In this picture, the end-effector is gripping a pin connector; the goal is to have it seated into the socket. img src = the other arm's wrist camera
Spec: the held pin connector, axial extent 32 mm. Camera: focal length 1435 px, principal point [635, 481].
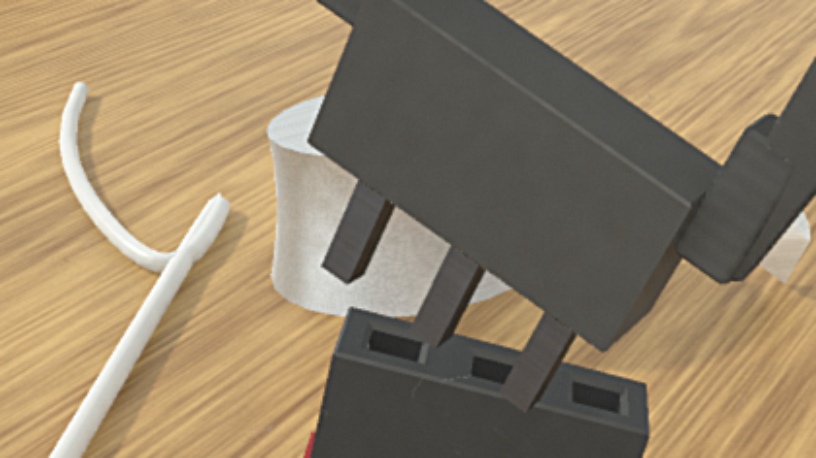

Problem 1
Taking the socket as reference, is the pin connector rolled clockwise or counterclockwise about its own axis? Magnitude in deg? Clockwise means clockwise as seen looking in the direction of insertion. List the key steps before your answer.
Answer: Across its leading end, its midline runs from [329, 261] to [532, 406]
Matched to the socket, that would run from [310, 281] to [544, 383]
So it's rolled about 23° clockwise
Final answer: clockwise, 23°
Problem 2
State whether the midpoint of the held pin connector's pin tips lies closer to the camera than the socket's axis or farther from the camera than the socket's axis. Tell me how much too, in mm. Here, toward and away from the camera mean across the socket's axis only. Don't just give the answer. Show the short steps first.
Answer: Leading end at [430, 333], socket at [498, 367]
Gap along the axis ≈ 5.2 mm
Pushed straight in, it lands at [420, 374]
Its miss has a component of 27.3 px closer to the camera
Scale that way ≈ 4.05 px/mm
Offset = 27.3 / 4.05 = 6.7 mm
Final answer: closer, 6.7 mm
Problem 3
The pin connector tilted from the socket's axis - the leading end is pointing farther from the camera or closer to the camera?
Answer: farther
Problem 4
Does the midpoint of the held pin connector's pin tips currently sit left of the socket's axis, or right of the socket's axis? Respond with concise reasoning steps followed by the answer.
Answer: Leading end at [430, 333], socket at [498, 367]
Gap along the axis ≈ 5.2 mm
Pushed straight in, it lands at [420, 374]
Its miss has a component of 73.7 px left
Scale that way ≈ 8.91 px/mm
Offset = 73.7 / 8.91 = 8.3 mm
Final answer: left
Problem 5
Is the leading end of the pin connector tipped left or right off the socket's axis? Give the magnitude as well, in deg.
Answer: left, 11°
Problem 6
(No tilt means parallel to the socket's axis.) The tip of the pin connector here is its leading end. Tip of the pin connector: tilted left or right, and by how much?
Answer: Left by 11°
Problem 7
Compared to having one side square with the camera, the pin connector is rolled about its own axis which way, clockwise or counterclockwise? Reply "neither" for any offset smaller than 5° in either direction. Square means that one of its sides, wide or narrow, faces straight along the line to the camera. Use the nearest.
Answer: clockwise
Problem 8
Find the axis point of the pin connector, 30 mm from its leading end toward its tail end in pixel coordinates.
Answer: [547, 101]
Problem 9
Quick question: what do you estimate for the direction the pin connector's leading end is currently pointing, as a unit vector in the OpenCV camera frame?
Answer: [-0.46, 0.70, 0.55]
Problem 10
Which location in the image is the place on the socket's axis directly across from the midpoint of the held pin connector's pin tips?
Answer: [509, 328]
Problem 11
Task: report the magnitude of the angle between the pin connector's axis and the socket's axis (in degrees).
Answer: 12°
